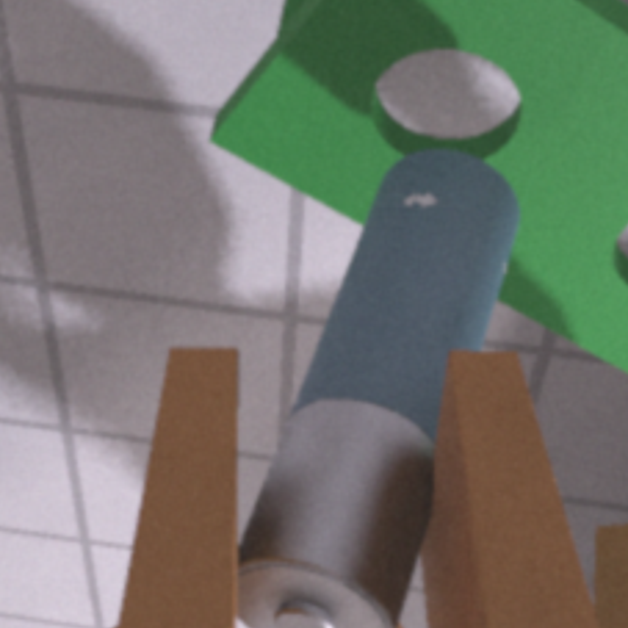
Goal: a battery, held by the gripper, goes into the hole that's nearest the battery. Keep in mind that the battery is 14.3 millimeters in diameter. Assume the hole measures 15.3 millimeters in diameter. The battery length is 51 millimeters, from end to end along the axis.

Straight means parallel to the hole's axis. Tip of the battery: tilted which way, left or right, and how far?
8° to the right
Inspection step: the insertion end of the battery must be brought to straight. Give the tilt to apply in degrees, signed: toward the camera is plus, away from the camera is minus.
4°
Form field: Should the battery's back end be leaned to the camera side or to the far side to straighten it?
The back end should be leaned 4° to the far side.
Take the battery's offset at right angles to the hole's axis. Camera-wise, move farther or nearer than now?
Nearer
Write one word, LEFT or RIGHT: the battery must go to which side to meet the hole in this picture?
LEFT
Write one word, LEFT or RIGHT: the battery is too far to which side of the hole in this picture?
RIGHT
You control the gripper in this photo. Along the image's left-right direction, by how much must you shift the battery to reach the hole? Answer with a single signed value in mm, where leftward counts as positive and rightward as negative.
+2 mm
